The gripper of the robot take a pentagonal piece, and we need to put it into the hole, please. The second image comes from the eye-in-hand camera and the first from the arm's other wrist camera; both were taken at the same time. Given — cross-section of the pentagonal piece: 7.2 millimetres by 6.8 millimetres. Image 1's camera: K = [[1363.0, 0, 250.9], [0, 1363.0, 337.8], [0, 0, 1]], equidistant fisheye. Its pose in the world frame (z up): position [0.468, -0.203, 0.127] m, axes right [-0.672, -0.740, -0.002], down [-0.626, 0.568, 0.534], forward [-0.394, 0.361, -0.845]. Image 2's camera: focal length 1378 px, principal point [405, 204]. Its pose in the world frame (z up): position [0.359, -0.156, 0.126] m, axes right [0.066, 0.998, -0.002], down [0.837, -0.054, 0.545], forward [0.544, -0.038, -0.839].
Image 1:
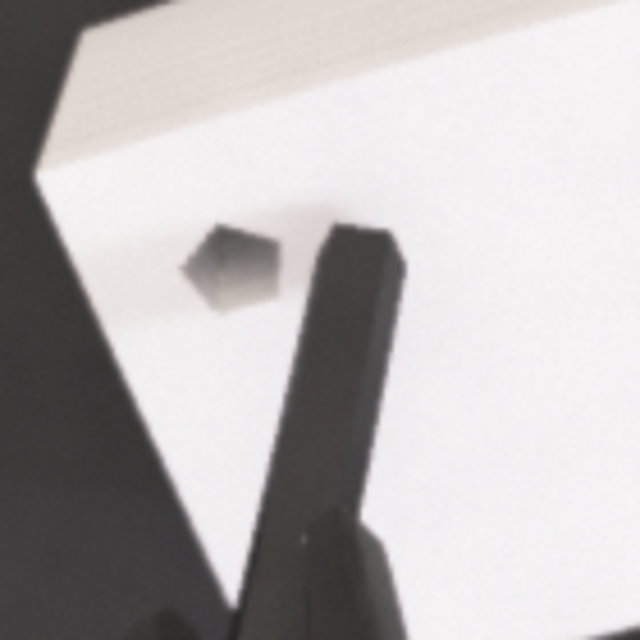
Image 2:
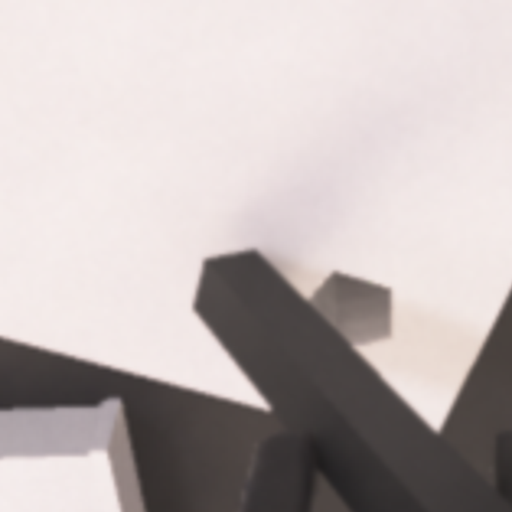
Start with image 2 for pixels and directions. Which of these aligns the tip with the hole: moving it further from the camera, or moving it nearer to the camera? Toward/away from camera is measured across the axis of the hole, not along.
Further
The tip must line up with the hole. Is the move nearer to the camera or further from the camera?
Further
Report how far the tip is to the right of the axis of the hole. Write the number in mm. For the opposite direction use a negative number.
-10.0
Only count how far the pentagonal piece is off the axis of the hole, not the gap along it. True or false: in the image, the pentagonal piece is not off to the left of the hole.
False
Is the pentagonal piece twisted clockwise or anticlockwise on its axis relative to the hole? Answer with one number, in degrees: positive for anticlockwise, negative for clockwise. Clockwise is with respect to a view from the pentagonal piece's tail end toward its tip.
+18.4
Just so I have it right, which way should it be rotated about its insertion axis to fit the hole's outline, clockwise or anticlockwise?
Clockwise
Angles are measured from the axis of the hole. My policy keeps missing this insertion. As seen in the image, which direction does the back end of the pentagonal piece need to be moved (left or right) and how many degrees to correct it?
Left, 23.3 degrees
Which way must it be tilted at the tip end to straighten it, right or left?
right
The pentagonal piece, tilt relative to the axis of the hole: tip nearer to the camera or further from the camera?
Further
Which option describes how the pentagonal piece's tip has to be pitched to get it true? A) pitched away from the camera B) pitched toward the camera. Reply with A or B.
B
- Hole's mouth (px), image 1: [234, 270]
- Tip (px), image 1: [362, 250]
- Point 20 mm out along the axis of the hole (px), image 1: [231, 418]
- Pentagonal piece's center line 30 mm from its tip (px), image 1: [285, 611]
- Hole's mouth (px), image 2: [349, 312]
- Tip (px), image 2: [232, 287]
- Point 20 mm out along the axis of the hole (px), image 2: [340, 480]
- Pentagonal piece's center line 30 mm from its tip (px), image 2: [382, 456]
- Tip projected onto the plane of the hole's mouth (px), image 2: [234, 274]
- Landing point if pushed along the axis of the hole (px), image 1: [361, 239]
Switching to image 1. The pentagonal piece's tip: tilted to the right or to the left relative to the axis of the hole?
Right
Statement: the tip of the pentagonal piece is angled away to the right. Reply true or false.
true
